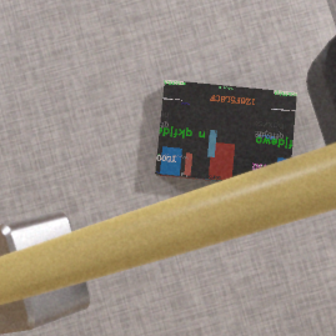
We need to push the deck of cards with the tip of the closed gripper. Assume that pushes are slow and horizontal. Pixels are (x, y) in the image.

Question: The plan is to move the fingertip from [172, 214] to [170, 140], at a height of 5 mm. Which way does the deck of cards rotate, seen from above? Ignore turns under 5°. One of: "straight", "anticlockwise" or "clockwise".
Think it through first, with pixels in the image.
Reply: In the image, it goes mostly up.
The center of mass is at [225, 134].
The push's line passes left of the center of mass.
Pushing up, left of the center of mass, turns it clockwise.
Answer: clockwise
